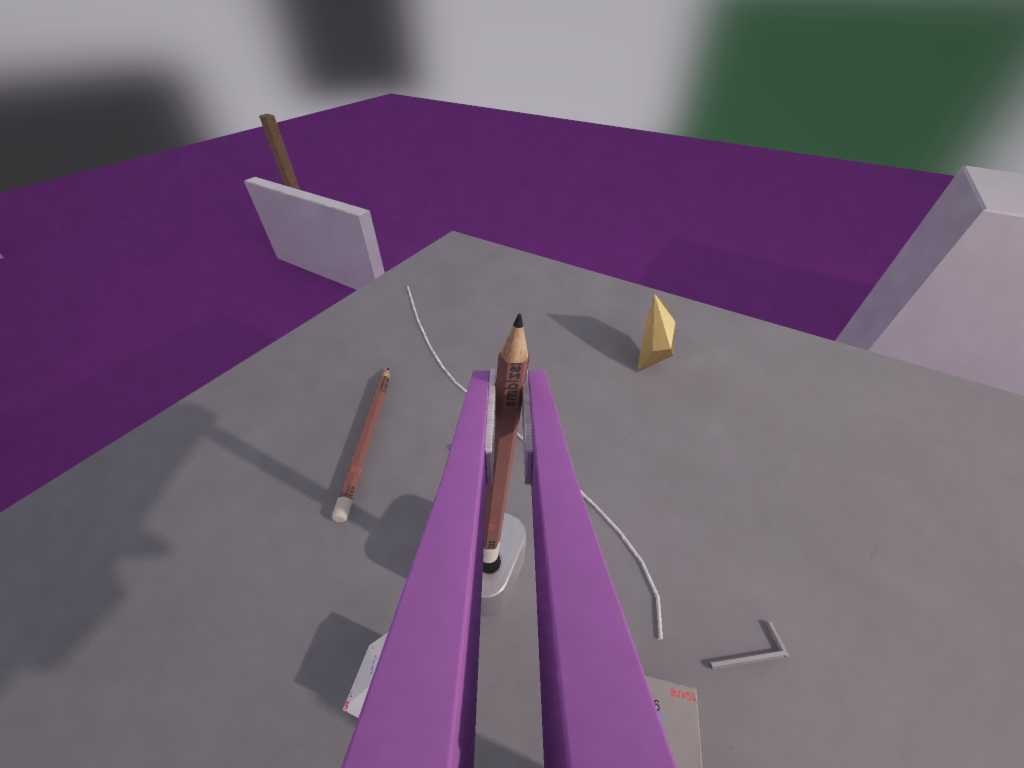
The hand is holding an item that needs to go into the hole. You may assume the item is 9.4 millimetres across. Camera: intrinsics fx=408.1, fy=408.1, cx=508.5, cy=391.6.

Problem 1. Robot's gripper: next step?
Swing the item's rear end 6 degrees to the left and 2 degrees toward the viewer, pivoting on its bottom. Then push it straight in.
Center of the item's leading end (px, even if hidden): (488, 554)
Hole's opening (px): (489, 561)
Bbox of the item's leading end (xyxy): [481, 547, 495, 562]
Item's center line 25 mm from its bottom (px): (491, 530)
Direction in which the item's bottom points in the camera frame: [-0.09, 0.73, 0.68]
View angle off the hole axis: 22 degrees
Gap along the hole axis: 9.2 mm
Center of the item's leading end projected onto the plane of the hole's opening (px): (489, 562)
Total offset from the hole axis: 0.5 mm
